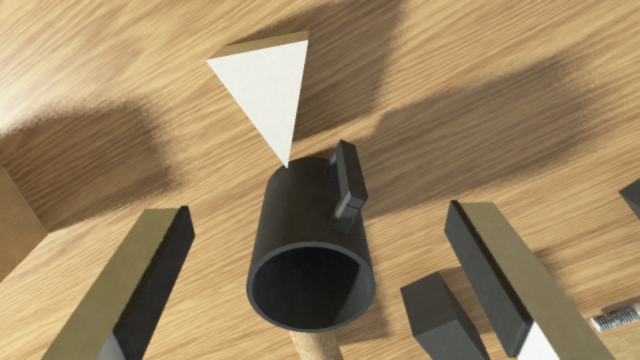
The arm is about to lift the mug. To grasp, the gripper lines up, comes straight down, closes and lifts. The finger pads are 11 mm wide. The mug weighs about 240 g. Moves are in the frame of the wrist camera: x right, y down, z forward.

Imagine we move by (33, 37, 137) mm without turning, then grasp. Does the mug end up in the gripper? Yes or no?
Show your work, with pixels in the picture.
Open fingertips: (317, 253) and (422, 251)
Their height above the table: 78 mm
Way in: clear.
The fingers overlap it by 25 mm from their tips.
Width at the pads: 6 mm
Once gripped, the pads press on it head-on.
Weight: about 240 g
Center of mass: (314, 224), 34 mm horizontally from the middle of where it's gripped
The pads can hold that.
Answer: Yes

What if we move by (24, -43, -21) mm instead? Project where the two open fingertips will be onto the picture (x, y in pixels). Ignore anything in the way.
(270, 29) and (593, 25)

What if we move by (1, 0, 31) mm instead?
(226, 210) and (417, 206)
